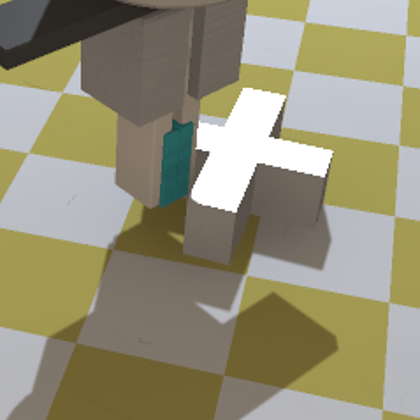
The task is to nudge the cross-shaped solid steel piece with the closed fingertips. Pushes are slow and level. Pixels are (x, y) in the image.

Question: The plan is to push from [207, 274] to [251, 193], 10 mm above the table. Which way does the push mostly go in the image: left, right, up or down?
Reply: up

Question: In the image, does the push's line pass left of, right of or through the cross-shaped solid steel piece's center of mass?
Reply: Right of it

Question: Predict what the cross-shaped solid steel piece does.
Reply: It slides, and turns counterclockwise by about 10° (seen from above).
